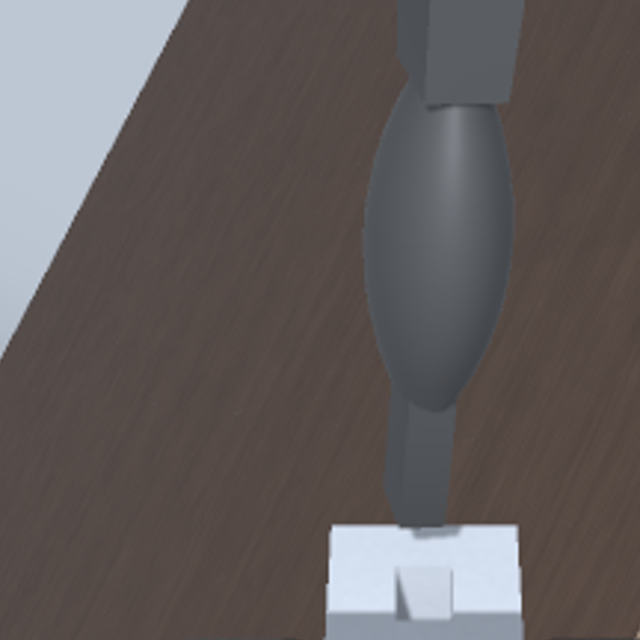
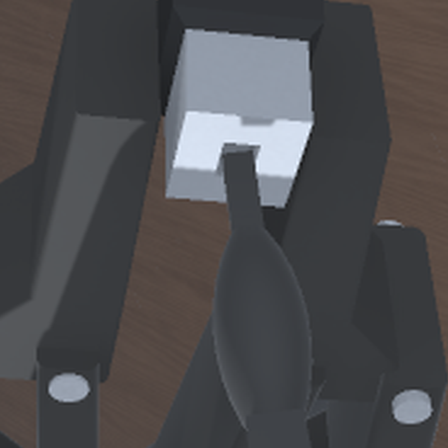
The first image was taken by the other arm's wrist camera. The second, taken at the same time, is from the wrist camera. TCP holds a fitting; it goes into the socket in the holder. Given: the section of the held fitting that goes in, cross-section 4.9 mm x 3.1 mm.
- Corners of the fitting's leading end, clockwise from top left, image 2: (221, 152), (253, 149), (255, 180), (224, 183)
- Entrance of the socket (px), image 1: (424, 592)
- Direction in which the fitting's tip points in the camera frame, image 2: [-0.13, -0.80, 0.58]
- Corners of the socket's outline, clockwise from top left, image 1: (395, 566), (452, 566), (453, 620), (394, 620)
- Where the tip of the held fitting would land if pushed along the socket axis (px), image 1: (413, 554)
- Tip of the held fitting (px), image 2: (238, 166)
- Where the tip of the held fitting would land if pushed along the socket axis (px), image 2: (237, 135)
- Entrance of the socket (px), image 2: (237, 160)
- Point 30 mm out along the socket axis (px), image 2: (245, 420)
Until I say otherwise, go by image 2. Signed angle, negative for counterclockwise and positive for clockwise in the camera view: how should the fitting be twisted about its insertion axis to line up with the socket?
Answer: 13°
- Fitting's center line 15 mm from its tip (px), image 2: (255, 291)
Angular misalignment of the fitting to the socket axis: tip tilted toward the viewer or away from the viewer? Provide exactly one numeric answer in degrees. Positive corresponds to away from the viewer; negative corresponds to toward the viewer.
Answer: +2
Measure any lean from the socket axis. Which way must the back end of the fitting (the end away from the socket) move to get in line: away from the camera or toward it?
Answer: Away from the camera
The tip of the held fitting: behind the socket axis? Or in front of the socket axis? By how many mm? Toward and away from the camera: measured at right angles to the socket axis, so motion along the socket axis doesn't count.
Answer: 4 mm in front
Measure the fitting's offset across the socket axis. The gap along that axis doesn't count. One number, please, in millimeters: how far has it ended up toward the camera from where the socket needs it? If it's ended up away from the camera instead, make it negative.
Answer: +4 mm
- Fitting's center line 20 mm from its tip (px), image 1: (437, 236)
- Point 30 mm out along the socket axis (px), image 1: (424, 185)
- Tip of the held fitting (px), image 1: (413, 508)
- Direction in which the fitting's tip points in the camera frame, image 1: [-0.08, 0.87, 0.48]
